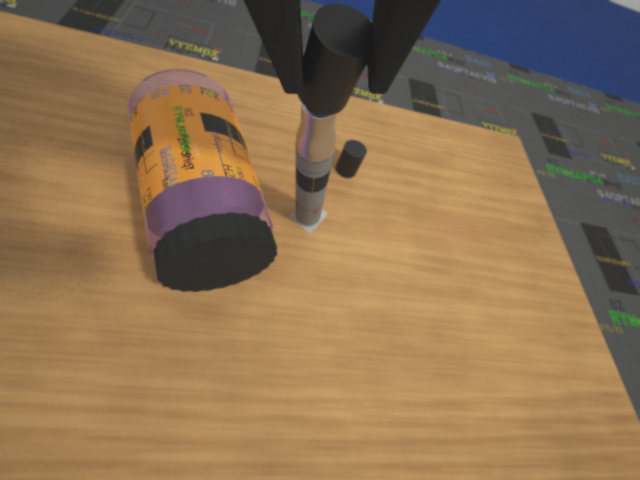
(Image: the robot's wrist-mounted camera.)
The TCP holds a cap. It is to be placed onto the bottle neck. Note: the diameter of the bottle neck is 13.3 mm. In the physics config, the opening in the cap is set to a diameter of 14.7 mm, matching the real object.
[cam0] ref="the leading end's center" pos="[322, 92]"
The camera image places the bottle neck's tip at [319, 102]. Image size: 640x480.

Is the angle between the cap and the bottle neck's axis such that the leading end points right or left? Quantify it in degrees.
11° left
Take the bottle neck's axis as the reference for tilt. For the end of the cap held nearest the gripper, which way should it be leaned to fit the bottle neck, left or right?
left
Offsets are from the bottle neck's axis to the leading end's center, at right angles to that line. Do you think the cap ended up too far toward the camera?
Yes
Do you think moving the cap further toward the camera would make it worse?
Yes
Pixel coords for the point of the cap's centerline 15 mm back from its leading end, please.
[336, 55]
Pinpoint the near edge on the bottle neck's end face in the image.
[318, 118]
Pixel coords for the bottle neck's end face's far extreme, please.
[321, 86]
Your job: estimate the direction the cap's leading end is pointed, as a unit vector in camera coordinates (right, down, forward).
[-0.25, 0.27, 0.93]
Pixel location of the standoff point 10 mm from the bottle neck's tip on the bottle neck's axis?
[322, 81]
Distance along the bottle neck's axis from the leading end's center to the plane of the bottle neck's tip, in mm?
9.4 mm
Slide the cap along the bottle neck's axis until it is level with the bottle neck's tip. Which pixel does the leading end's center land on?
[320, 111]
